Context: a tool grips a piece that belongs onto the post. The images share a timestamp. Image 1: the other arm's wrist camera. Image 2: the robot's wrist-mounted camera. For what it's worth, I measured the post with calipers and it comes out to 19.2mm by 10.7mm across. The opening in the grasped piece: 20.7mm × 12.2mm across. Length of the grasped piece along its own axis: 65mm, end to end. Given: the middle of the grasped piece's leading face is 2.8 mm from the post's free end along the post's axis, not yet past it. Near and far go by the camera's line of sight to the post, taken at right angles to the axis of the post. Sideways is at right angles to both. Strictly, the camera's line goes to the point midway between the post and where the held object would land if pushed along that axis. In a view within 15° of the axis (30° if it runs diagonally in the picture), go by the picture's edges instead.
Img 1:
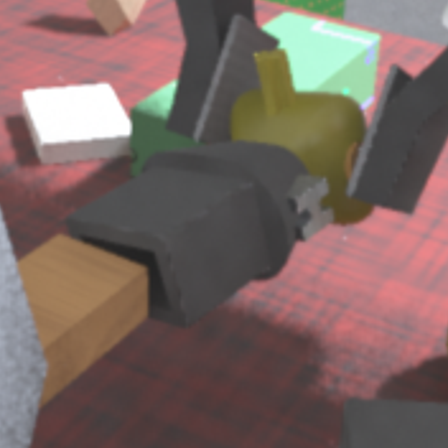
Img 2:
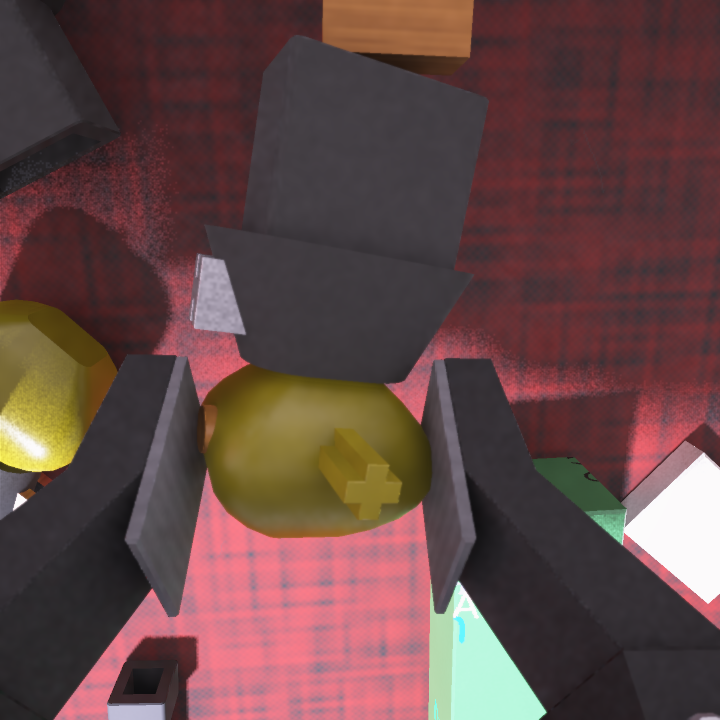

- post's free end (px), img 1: (103,275)
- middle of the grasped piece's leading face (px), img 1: (124,272)
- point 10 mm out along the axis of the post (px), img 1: (137,250)
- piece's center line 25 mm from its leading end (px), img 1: (217,211)
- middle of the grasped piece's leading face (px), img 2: (372,84)
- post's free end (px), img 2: (391,64)
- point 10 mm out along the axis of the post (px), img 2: (388,141)
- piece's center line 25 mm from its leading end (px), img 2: (341,264)
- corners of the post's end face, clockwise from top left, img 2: (322,50), (469,57), (451,75), (321,70)
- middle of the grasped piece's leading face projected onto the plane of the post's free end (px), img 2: (373,62)
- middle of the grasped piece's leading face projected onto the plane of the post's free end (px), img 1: (115,279)

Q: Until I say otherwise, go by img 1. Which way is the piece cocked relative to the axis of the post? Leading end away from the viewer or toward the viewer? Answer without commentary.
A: away

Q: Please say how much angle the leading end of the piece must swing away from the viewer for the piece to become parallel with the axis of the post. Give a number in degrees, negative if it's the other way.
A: -9.5

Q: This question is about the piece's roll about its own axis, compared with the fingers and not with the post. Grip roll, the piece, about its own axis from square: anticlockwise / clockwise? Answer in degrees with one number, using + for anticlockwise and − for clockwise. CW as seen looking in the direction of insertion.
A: -18.3

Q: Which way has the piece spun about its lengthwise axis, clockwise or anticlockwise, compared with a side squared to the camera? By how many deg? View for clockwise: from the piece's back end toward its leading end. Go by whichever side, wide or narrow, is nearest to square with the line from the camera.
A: anticlockwise, 29.7 degrees

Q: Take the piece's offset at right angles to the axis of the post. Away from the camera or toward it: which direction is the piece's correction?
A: Away from the camera.

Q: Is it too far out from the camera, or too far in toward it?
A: Too far in toward the camera, 1.8 mm.

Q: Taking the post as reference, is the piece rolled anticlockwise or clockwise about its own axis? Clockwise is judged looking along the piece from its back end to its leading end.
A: clockwise

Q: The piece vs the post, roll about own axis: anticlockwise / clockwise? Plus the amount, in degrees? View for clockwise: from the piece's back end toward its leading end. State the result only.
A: clockwise, 16.2 degrees

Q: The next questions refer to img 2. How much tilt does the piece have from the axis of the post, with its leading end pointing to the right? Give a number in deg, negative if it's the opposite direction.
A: 8.6

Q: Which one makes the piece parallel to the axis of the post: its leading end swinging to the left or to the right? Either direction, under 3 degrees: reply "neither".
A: left

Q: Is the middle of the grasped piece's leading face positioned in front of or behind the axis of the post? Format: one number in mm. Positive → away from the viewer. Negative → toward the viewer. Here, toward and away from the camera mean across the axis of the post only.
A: -0.4
